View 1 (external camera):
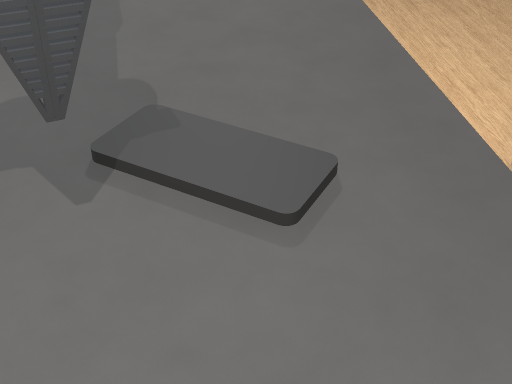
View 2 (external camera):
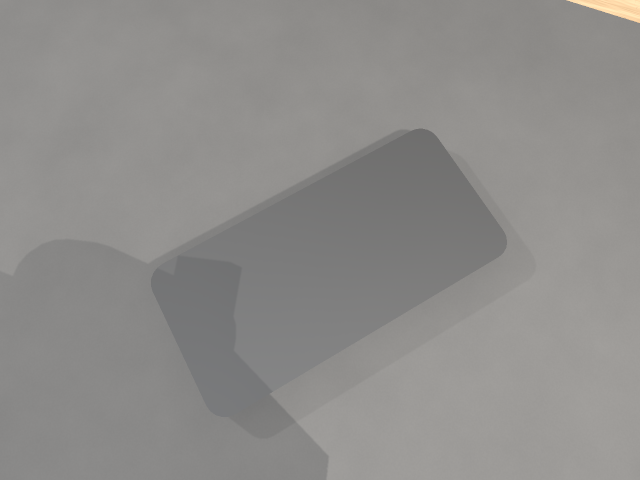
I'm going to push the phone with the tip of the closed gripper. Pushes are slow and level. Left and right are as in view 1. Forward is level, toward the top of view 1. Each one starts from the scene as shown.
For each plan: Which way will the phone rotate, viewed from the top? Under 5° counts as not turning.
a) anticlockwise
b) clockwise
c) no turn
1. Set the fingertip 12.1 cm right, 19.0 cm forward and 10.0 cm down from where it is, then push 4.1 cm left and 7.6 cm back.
b
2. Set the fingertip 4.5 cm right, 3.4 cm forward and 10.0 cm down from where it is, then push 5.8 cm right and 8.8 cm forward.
a
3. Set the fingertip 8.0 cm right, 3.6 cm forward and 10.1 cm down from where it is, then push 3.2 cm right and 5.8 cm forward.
a
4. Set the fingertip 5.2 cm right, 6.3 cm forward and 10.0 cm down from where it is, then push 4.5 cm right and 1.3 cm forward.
a
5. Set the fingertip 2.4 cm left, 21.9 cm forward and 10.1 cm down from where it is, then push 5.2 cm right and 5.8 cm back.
c
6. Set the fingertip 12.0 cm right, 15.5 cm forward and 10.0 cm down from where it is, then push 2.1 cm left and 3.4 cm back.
b
